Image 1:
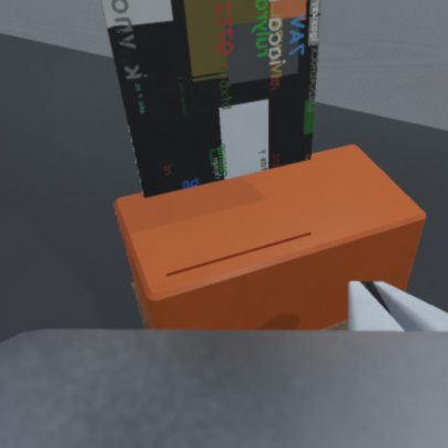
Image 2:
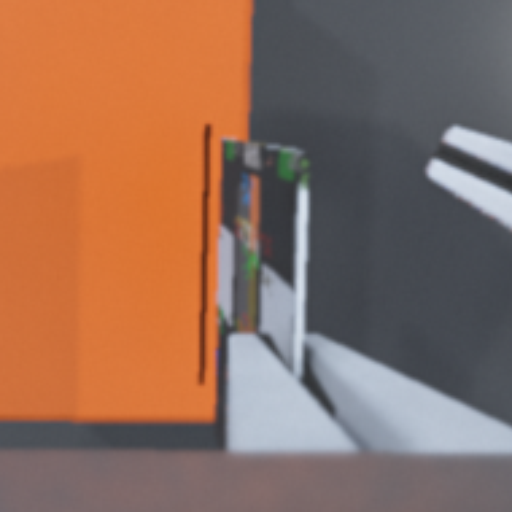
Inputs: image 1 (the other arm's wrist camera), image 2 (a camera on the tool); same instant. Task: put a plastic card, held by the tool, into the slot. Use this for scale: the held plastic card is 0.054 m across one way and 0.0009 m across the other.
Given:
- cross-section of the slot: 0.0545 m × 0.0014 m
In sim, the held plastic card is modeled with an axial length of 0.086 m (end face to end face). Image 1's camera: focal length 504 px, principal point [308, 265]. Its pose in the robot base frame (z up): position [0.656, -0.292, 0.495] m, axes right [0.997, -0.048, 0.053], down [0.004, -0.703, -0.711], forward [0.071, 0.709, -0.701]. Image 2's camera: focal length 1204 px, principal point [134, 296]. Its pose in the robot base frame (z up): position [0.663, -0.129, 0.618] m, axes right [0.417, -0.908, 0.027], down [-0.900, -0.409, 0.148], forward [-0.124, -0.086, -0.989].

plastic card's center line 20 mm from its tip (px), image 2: [231, 306]
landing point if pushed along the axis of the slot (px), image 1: [237, 254]
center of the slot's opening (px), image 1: [242, 253]
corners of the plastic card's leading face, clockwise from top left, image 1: [148, 195], [306, 159], [307, 160], [149, 197]

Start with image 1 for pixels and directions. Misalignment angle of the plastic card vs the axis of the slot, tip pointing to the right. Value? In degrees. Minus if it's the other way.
0

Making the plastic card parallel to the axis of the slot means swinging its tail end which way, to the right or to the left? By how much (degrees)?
0 deg
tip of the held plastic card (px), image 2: [220, 289]
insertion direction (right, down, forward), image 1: [-0.05, 0.71, 0.70]
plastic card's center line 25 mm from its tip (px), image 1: [227, 100]
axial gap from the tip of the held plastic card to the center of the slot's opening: 32.7 mm
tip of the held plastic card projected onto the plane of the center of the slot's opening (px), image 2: [204, 266]
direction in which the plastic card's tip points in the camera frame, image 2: [-0.03, -0.15, 0.99]
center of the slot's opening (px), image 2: [204, 256]
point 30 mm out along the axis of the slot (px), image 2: [218, 275]
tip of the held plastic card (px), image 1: [232, 177]
